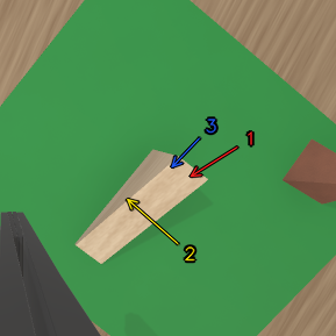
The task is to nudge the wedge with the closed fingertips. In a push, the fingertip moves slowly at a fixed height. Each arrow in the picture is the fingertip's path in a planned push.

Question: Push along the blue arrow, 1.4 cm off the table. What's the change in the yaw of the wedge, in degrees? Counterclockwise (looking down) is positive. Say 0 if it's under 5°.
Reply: 0
